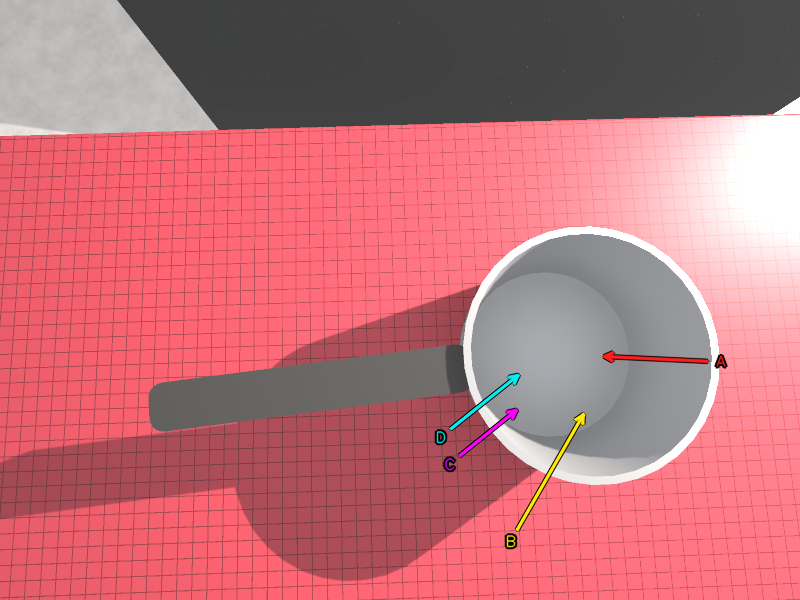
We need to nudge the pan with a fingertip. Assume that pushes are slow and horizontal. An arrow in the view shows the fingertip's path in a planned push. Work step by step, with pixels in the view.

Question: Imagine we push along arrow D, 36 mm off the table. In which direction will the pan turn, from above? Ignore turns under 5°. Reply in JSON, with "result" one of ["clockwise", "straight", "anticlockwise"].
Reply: Center of mass: [541, 354]
Path: [451, 428] to [518, 375]
Looking along the push, its line passes 1 mm left of the center of mass.
That leaves almost no lever to turn it.
Answer: {"result": "straight"}
